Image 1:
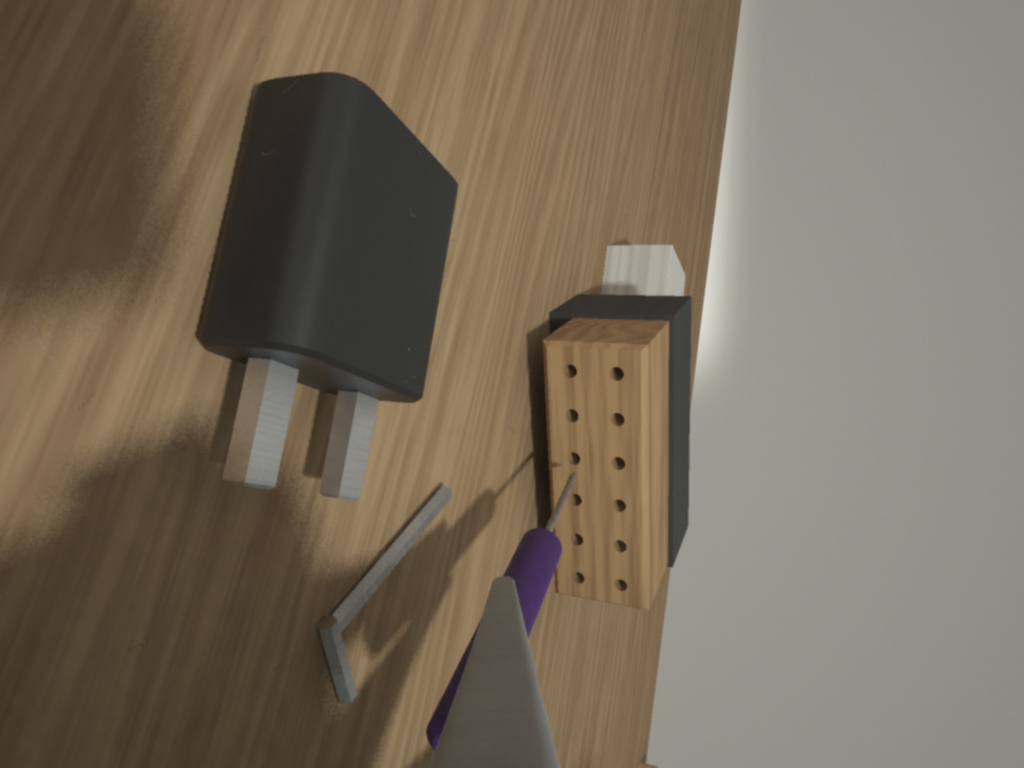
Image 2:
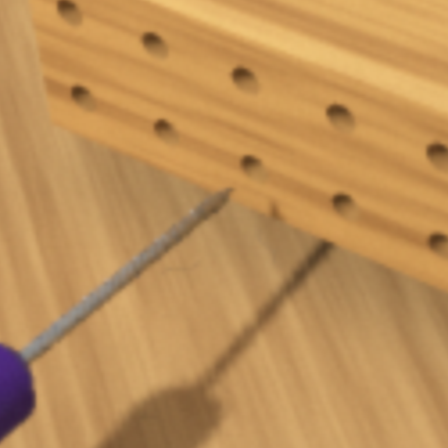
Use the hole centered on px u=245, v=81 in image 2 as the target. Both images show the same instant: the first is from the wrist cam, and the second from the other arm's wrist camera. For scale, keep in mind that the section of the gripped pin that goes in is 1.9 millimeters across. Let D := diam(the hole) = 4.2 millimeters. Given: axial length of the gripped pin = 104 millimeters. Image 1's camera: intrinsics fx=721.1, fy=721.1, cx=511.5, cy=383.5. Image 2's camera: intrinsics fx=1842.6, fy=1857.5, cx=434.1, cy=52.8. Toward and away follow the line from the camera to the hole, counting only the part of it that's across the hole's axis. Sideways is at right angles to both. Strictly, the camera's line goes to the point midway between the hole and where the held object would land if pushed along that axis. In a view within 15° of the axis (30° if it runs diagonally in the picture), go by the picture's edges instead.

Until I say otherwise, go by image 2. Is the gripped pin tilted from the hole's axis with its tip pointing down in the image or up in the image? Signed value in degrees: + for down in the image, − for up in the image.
3.9

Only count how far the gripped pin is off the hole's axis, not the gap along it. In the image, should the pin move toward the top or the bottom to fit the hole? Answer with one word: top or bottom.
top

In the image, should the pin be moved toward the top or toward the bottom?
Top

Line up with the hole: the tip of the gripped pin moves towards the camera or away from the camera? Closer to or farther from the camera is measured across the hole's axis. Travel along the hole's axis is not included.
Towards

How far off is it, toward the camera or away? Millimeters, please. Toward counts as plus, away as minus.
-8.2 mm

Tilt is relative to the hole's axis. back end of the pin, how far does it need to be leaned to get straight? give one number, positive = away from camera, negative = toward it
+6.0°

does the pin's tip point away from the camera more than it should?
yes
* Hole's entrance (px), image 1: (618, 463)
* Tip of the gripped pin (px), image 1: (574, 472)
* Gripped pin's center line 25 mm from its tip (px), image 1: (556, 513)
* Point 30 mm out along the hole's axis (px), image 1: (587, 510)
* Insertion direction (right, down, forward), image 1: [0.39, -0.30, 0.87]
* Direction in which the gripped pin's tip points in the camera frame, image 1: [0.27, -0.32, 0.91]
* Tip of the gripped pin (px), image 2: (233, 187)
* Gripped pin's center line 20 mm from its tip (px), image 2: (129, 272)
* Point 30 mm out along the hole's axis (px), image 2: (84, 229)
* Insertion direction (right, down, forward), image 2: [0.52, -0.53, 0.67]
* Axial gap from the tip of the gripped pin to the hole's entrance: 6.2 mm
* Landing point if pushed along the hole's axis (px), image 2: (262, 158)
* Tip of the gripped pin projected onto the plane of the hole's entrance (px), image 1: (581, 463)
